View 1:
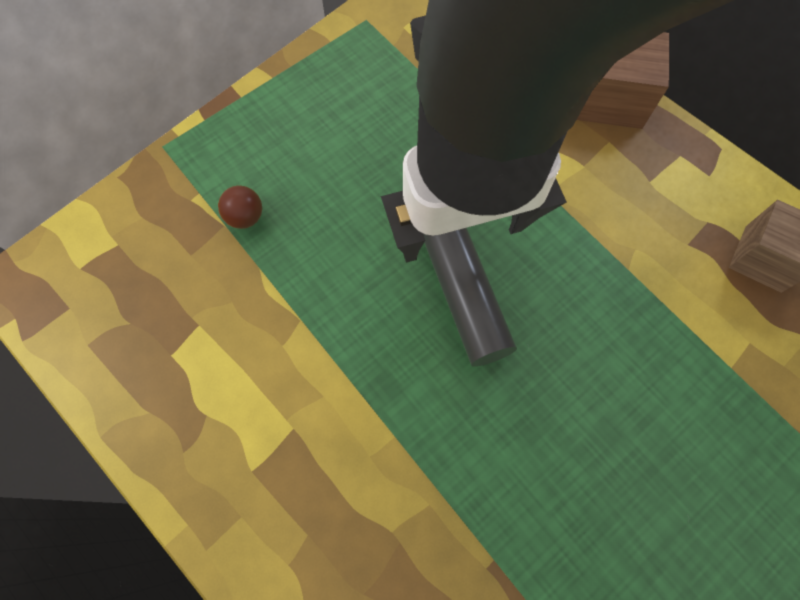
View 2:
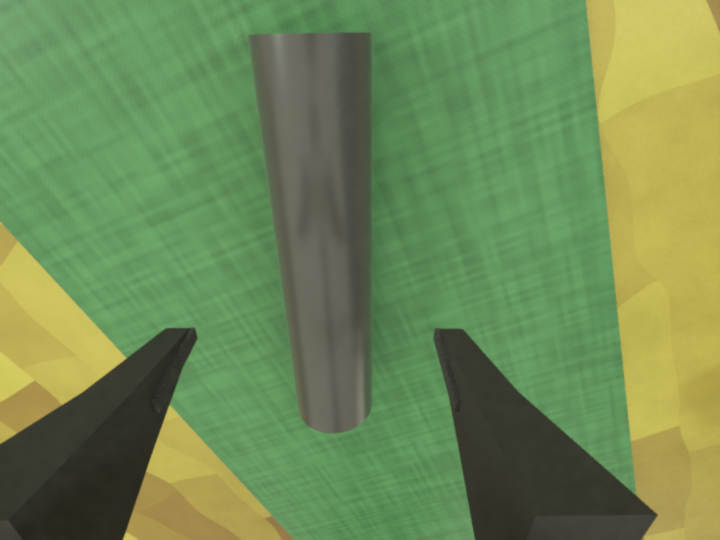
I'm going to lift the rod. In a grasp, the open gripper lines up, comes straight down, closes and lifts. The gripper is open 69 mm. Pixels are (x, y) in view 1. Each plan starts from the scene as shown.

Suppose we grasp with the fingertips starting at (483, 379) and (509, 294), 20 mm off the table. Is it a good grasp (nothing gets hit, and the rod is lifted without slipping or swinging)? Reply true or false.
false

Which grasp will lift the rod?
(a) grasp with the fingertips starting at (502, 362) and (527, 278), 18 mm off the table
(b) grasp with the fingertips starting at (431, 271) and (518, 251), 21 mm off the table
(b)

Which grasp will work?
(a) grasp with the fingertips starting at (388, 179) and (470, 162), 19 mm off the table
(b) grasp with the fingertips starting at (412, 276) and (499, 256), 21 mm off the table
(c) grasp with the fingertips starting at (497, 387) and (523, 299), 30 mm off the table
(b)

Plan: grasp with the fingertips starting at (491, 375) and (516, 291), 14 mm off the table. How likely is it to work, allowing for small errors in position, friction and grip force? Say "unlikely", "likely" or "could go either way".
unlikely

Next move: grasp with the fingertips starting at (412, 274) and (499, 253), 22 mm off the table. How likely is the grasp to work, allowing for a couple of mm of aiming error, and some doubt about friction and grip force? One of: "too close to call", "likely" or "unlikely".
too close to call

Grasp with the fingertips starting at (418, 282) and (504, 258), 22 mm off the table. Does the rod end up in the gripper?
Yes
